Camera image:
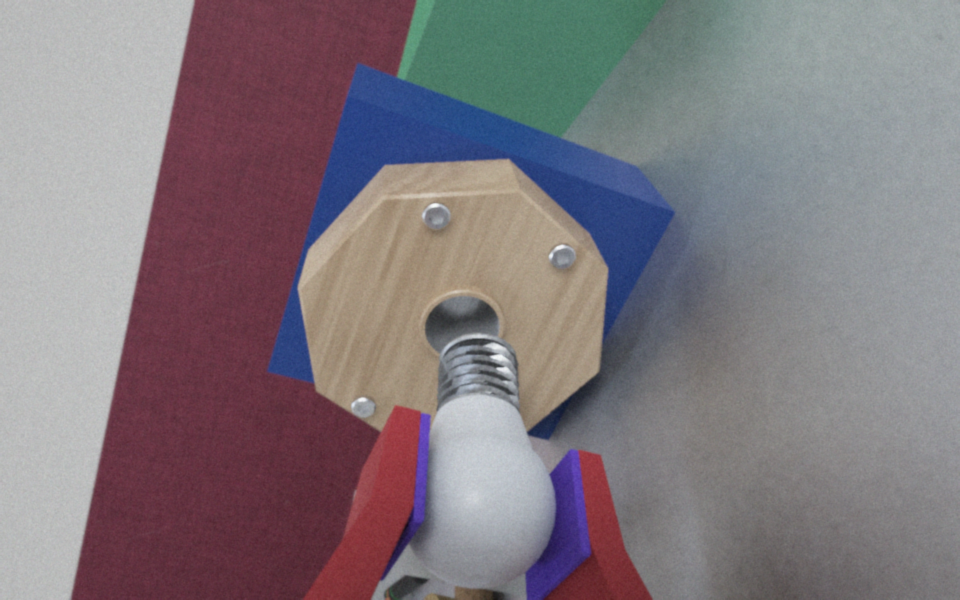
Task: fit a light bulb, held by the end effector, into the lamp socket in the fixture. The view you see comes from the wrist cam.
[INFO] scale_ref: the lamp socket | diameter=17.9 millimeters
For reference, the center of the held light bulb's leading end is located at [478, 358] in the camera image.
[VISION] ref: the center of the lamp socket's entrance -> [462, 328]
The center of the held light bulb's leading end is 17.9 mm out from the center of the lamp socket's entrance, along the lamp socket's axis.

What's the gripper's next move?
Swing the light bulb's tail end 6 degrees right and 12 degrees towards the camera, pivoting on its leading end. Move the light bulb 3 mm left and 4 mm away from the camera. Then guide it straight in.
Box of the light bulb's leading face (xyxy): [442, 333, 514, 381]
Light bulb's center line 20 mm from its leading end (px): [478, 435]
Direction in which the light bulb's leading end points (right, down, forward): [0.00, -0.68, 0.73]
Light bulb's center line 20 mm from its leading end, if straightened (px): [487, 419]
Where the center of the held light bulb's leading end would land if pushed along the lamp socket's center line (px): [471, 314]
